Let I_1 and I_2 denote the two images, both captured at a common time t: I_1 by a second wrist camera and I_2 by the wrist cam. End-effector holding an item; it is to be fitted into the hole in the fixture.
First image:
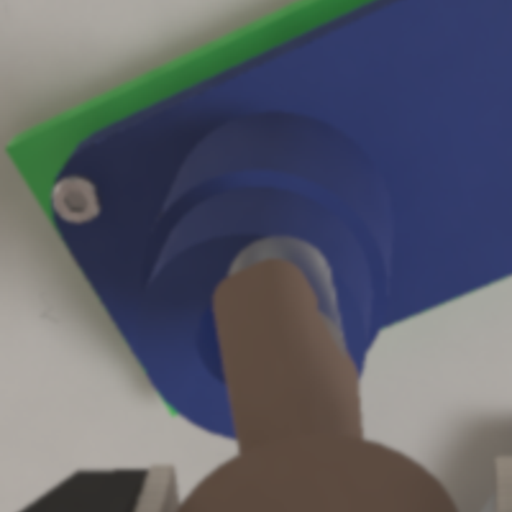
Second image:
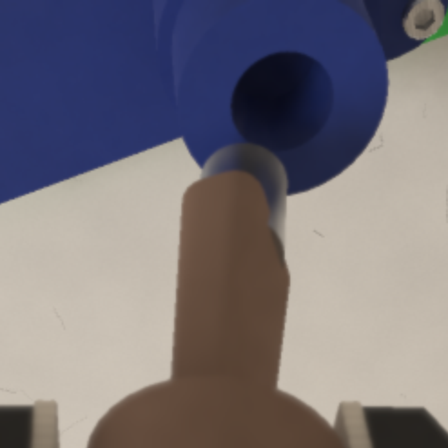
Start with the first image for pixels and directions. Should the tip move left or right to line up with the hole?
left
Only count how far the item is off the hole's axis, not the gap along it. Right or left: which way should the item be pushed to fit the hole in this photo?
It should be pushed to the left.
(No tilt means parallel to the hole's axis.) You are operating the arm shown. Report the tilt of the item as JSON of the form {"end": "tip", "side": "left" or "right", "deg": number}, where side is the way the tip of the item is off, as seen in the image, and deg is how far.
{"end": "tip", "side": "left", "deg": 8}
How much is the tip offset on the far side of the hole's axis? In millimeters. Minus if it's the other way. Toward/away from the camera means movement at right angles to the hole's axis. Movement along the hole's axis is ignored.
-9.7
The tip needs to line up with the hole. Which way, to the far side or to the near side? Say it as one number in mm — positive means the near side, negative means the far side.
-9.7
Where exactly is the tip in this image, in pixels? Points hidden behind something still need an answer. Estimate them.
[279, 282]
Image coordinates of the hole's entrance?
[251, 342]
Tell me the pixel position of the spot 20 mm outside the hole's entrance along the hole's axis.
[230, 428]
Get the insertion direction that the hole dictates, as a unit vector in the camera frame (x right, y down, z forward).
[0.00, -0.52, 0.85]
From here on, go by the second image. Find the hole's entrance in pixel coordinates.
[282, 103]
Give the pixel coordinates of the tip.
[243, 182]
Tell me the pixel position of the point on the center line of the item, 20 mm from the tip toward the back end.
[234, 271]
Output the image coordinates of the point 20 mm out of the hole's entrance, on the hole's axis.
[303, 192]
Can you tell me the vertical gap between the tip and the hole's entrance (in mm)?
3.6
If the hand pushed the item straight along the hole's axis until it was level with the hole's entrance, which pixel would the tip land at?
[240, 167]
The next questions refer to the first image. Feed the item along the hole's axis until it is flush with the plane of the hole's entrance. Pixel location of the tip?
[282, 269]
